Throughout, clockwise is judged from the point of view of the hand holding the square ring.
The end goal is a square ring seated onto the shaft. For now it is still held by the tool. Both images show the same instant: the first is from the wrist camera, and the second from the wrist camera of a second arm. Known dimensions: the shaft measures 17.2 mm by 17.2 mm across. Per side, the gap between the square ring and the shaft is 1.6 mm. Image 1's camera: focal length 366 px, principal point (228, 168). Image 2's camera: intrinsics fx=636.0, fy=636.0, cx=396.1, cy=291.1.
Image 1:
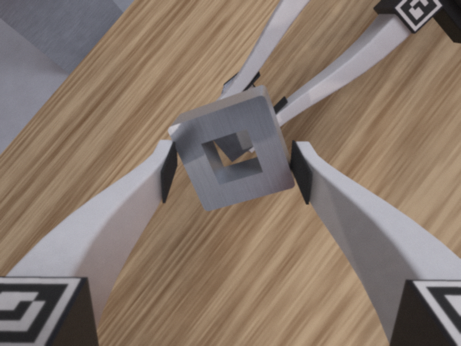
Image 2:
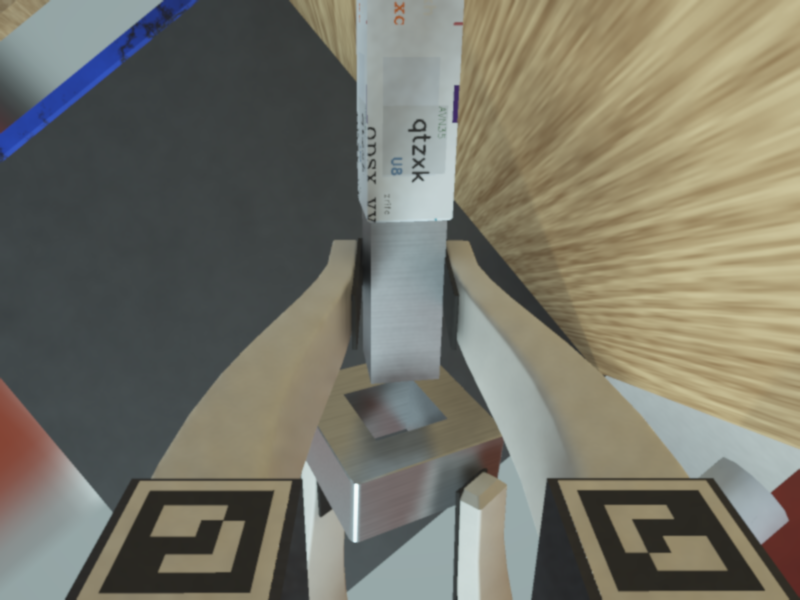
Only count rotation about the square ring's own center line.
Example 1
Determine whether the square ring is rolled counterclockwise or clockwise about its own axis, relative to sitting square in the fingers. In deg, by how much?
counterclockwise, 21.9°
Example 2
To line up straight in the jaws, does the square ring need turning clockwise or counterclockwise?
clockwise
